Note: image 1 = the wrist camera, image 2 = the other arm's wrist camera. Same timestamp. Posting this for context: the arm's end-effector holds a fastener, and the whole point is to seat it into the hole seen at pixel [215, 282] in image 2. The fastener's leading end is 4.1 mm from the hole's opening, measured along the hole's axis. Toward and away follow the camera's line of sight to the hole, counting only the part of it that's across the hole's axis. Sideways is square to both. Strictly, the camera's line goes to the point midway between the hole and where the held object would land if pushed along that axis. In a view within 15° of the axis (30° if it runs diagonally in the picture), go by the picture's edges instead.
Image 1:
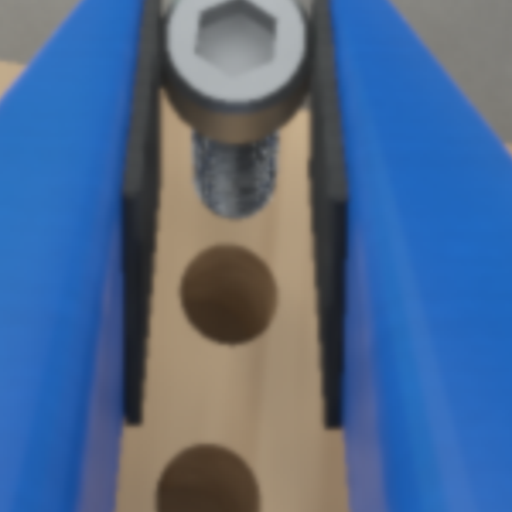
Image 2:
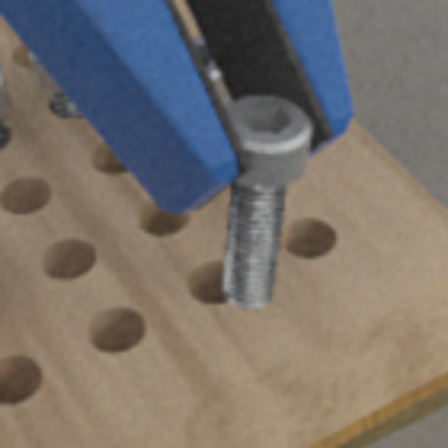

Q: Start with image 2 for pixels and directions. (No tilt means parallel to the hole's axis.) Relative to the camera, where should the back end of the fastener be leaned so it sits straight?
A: Toward the camera
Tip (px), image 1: x=235, y=180
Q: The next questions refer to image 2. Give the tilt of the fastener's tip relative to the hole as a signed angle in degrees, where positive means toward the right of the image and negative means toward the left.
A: -7°
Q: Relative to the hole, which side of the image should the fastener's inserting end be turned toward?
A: Right
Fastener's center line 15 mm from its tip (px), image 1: x=235, y=94
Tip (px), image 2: x=248, y=292
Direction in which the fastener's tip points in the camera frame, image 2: [-0.07, 0.67, 0.73]
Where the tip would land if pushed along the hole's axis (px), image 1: x=226, y=200
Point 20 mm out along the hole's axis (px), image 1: x=278, y=193
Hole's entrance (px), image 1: x=229, y=293
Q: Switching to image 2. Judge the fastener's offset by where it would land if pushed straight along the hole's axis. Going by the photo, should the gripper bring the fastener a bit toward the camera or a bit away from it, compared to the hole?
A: A bit away from the camera, 5.5 mm.
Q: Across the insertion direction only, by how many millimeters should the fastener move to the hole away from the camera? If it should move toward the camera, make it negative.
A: +5.5 mm
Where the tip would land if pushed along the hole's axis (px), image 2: x=249, y=314
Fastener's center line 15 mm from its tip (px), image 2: x=258, y=189
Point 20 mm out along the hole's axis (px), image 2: x=202, y=157
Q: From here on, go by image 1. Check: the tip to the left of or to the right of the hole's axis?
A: Left
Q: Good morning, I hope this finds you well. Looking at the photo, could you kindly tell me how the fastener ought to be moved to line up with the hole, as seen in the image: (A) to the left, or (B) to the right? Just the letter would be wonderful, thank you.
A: B
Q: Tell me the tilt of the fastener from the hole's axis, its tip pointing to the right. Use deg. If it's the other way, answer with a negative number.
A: +8
